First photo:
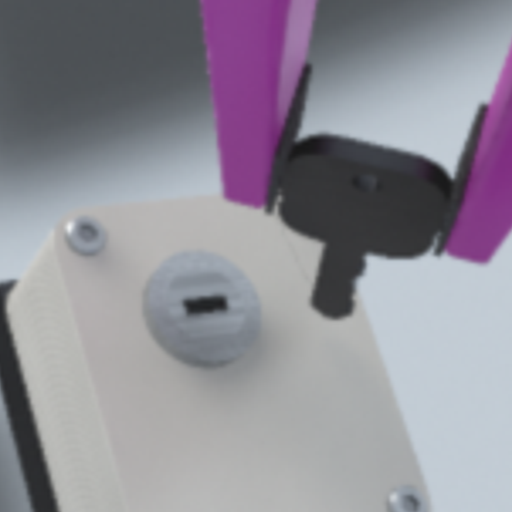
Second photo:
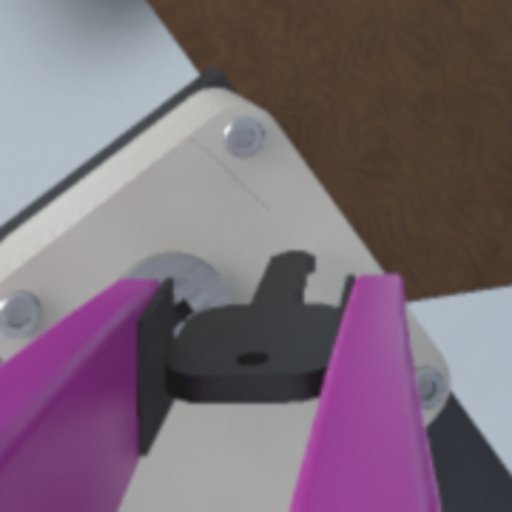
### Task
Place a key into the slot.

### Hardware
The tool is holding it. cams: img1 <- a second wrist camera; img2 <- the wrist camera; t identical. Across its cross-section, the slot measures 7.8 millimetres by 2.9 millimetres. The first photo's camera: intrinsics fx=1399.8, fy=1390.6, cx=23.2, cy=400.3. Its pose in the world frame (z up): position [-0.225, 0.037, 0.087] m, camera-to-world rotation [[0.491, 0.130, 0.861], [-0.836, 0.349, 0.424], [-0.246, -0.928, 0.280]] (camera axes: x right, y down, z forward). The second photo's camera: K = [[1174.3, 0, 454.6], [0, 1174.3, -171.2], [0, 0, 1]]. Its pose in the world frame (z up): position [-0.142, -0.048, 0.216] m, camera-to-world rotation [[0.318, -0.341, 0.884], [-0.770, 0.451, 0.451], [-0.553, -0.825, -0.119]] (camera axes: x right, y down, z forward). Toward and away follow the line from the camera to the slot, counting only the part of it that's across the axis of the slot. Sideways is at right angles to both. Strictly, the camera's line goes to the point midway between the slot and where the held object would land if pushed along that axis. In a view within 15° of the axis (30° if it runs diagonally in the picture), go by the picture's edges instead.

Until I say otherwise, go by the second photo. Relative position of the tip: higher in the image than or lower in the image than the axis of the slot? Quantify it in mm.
higher, 8 mm
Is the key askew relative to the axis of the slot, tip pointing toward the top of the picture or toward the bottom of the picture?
up
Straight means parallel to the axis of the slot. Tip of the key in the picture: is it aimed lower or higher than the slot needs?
higher
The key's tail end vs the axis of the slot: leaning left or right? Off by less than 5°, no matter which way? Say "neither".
left
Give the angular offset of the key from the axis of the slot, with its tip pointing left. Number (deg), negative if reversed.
-20
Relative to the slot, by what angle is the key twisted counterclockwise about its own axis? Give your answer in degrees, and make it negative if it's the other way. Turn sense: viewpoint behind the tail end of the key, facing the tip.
-34
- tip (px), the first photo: (331, 312)
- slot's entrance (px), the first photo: (205, 304)
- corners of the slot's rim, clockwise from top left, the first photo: (181, 299), (224, 294), (229, 310), (186, 316)
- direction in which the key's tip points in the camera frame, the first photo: [0.08, 0.40, 0.91]
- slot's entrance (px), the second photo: (168, 322)
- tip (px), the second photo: (296, 257)
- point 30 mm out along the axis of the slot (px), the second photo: (198, 388)
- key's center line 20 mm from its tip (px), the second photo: (278, 306)
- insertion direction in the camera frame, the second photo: [-0.35, 0.10, 0.93]
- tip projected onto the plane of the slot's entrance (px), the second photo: (294, 254)
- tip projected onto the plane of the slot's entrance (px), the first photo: (325, 317)
